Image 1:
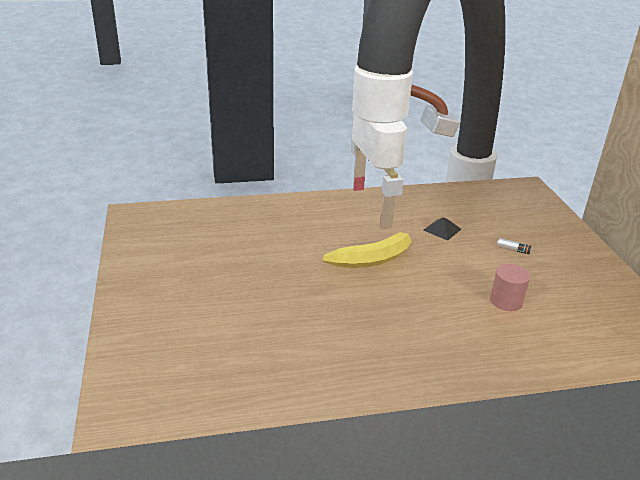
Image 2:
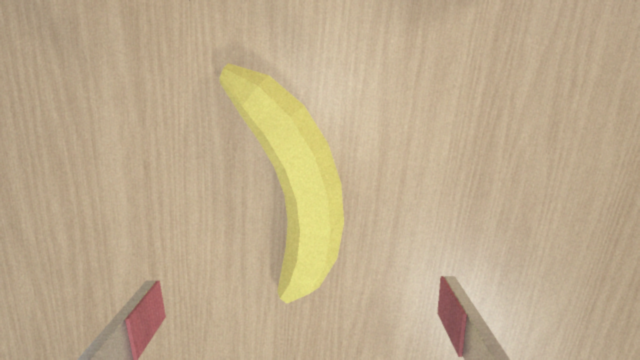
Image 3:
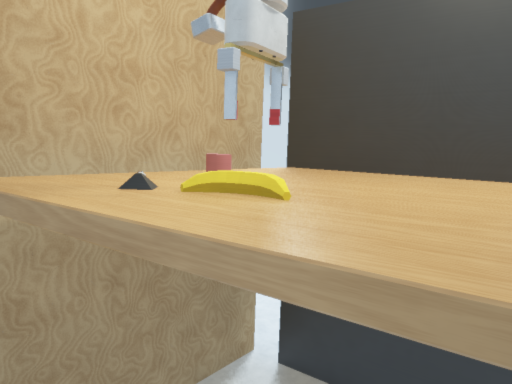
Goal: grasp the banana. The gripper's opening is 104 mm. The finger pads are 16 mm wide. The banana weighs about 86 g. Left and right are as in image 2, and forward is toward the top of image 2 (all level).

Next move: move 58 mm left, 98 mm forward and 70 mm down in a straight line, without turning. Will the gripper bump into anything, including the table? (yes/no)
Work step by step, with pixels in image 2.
Path of the gripper's tip: (300, 296) to (186, 38)
Height above the table: 94 mm to 25 mm
Nothing is in the way.
Answer: no
